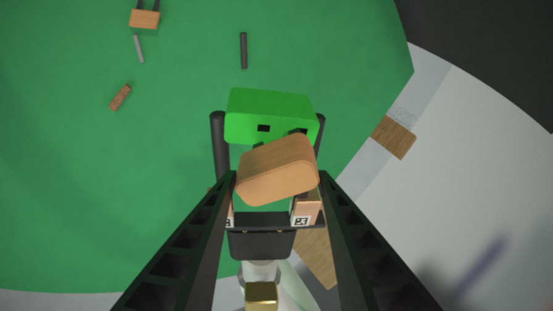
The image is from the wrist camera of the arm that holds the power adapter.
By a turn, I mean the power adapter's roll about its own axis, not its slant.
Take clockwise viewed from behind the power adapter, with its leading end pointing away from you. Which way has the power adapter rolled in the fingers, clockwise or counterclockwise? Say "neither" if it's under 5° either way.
counterclockwise

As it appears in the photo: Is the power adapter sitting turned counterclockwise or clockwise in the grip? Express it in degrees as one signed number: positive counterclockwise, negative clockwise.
25

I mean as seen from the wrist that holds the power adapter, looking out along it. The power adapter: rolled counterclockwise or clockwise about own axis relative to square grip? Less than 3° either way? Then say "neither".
counterclockwise
